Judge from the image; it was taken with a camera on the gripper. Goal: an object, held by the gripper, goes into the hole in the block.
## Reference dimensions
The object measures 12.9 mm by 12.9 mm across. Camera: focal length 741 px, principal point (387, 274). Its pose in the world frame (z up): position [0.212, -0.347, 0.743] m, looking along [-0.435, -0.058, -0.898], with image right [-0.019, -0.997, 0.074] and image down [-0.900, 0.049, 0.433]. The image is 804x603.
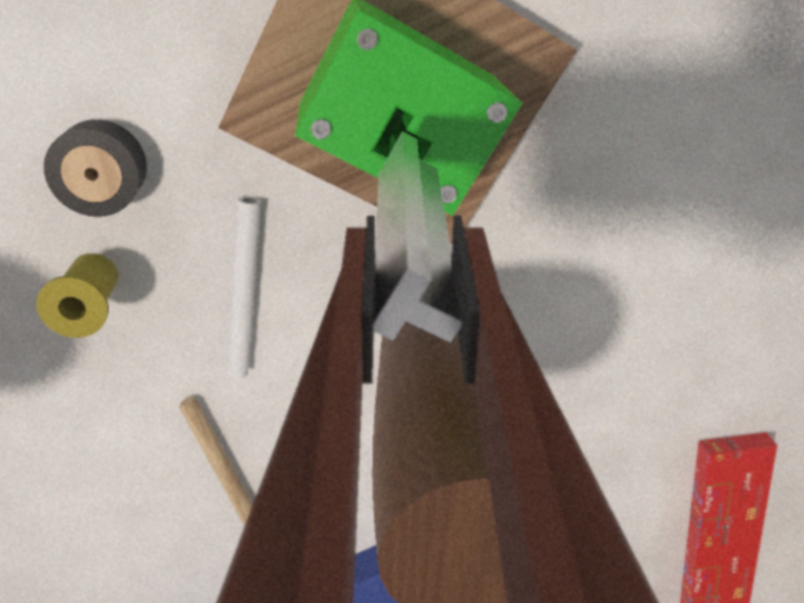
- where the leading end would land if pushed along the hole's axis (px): (405, 144)
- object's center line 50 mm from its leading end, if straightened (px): (437, 238)
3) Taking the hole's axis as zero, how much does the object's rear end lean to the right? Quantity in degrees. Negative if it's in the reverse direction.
-5
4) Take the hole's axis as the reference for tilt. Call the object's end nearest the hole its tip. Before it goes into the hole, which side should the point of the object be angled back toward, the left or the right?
It should be angled back toward the left.
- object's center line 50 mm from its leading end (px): (417, 240)
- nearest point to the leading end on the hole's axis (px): (413, 160)
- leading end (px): (411, 164)
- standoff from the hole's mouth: 18 mm
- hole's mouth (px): (406, 141)
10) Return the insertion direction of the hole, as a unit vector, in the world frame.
[0.00, 0.00, -1.00]
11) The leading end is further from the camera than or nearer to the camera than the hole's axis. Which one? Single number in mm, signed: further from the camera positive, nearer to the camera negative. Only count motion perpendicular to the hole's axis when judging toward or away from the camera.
1
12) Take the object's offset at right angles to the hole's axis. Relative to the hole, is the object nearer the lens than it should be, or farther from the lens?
Farther
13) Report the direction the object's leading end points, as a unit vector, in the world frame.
[0.01, -0.08, -1.00]
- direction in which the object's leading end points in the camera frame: [0.01, -0.44, 0.90]
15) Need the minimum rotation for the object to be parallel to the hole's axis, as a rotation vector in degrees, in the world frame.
[5, 0, 0]
